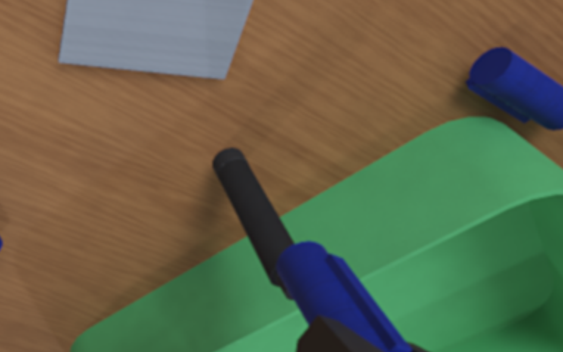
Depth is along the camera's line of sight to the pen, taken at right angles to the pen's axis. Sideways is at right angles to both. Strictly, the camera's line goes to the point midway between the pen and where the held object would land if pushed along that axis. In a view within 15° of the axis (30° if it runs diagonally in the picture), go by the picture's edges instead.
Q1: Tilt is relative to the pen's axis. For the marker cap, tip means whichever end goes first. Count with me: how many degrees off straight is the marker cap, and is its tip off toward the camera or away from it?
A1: 8 degrees, away from the camera.
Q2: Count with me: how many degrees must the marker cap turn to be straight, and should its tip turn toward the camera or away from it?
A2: 8 degrees, toward the camera.
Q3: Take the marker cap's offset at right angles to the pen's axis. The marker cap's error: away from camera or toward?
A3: Toward the camera.
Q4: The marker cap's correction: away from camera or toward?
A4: Away from the camera.
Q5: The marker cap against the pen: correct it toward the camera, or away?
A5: away
